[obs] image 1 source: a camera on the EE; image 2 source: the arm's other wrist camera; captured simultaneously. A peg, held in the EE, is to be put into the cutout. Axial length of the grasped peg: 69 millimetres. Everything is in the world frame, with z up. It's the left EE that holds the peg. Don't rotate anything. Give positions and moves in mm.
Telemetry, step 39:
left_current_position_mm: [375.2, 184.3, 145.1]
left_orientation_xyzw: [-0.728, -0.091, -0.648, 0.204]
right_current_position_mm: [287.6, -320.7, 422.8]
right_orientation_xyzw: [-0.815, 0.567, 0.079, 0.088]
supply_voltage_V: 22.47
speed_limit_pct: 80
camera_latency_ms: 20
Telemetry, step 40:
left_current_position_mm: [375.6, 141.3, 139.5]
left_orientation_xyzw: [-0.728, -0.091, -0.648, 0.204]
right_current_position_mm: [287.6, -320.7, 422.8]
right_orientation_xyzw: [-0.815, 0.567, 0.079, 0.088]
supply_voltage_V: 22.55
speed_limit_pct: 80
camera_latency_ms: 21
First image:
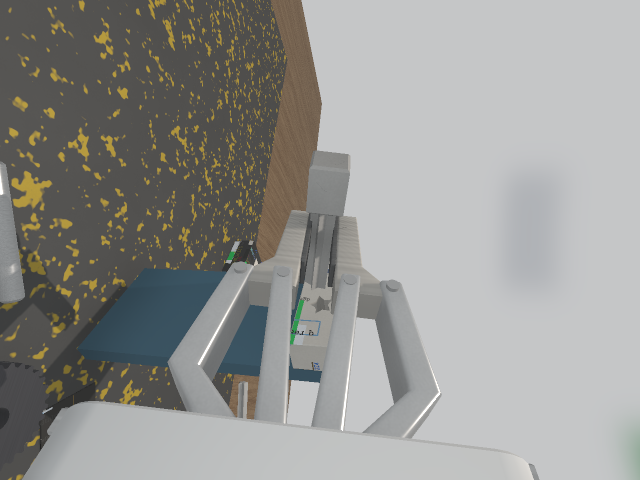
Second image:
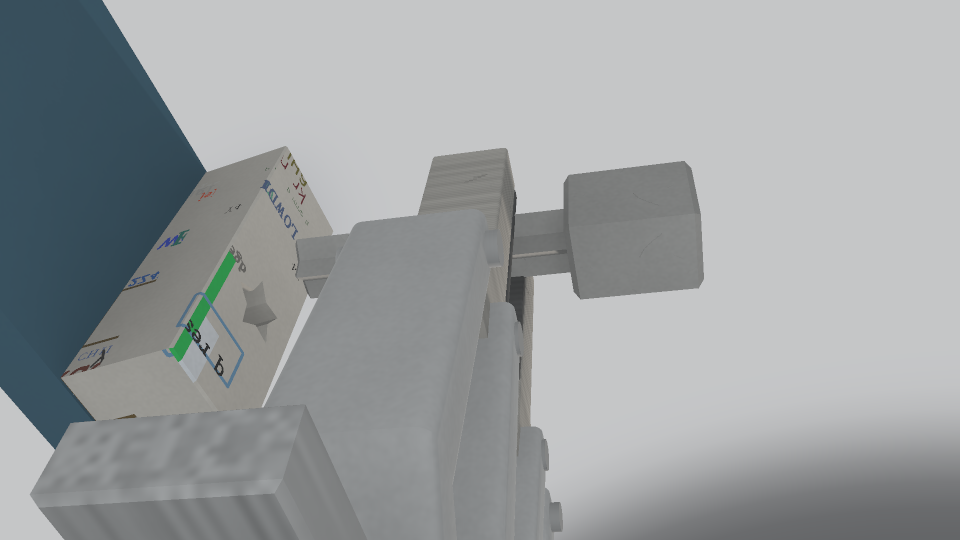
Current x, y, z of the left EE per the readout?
[375.6, 141.3, 139.5]

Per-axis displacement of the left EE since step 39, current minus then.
[0.4, -43.0, -5.6]

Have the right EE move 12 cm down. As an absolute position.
[287.6, -320.7, 302.8]
